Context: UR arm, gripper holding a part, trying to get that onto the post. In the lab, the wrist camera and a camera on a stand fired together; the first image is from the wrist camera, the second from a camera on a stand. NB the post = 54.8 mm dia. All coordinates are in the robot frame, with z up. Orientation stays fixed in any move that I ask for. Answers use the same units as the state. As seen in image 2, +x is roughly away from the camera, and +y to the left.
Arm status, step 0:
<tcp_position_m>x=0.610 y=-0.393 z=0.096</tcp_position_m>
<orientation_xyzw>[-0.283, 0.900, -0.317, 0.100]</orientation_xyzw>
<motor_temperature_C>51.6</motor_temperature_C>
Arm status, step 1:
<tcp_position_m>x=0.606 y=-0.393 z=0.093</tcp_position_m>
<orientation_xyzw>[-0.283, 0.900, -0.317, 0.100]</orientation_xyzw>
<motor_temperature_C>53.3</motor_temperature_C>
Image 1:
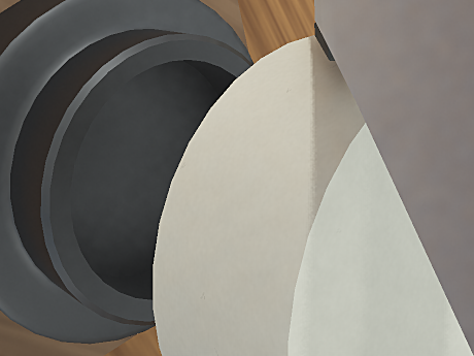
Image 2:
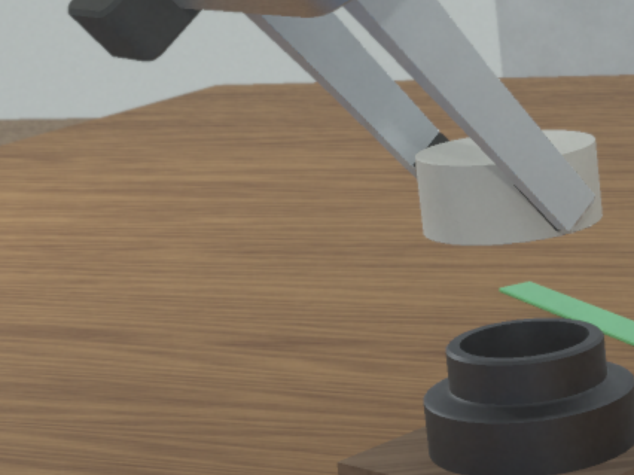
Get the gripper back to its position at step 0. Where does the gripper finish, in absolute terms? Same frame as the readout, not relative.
x=0.610 y=-0.393 z=0.096
